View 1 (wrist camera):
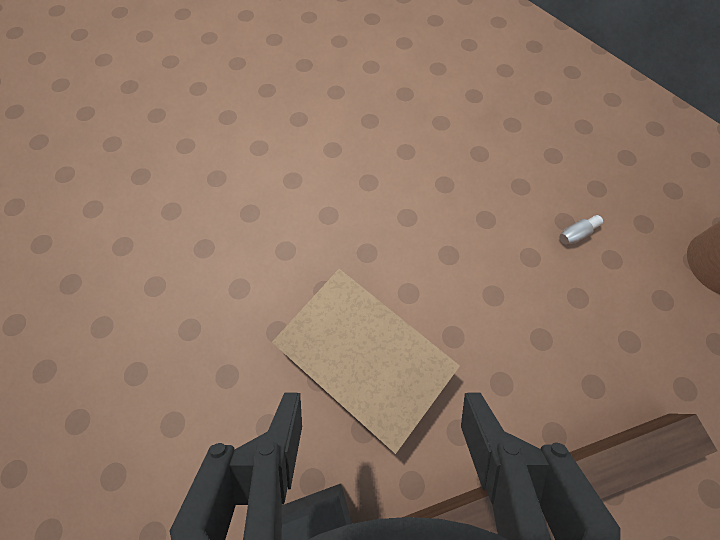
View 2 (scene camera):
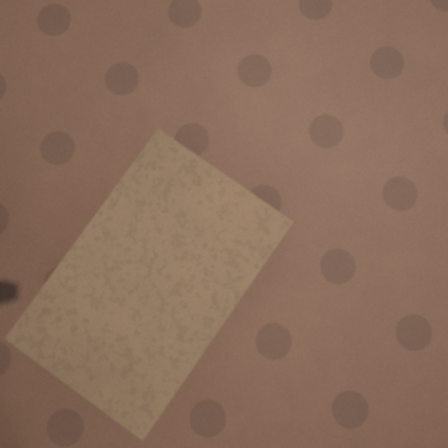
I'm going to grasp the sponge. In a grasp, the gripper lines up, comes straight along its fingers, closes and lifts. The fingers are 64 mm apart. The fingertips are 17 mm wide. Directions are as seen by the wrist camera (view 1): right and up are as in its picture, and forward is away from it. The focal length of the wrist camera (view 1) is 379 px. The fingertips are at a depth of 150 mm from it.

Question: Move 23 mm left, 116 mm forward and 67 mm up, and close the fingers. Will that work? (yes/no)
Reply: no
